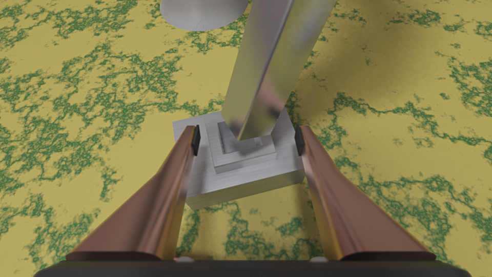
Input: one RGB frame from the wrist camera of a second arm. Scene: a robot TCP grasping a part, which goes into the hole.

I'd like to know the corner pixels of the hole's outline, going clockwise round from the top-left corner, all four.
(216, 122), (251, 114), (260, 144), (224, 153)
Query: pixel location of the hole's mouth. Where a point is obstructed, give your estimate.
(238, 132)
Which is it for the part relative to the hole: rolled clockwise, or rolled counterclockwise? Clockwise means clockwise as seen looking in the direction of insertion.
counterclockwise
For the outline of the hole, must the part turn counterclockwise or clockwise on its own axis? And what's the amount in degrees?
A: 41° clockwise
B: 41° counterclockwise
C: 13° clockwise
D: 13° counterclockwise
C
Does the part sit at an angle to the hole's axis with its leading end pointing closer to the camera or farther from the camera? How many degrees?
closer, 15°
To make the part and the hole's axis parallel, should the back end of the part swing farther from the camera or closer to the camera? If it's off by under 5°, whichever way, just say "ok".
closer
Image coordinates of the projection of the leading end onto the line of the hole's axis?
(236, 116)
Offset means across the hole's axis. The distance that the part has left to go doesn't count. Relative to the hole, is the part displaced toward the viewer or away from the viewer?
Toward the viewer
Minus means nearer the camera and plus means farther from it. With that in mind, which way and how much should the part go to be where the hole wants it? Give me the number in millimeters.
+4.7 mm
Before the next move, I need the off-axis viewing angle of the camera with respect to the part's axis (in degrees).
51°
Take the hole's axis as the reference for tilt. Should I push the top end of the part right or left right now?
Left
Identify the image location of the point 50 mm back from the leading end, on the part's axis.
(283, 24)
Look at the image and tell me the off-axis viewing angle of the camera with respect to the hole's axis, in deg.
31°
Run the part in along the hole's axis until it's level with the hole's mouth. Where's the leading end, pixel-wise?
(246, 139)
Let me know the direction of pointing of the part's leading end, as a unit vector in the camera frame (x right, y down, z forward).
[-0.28, 0.68, 0.68]
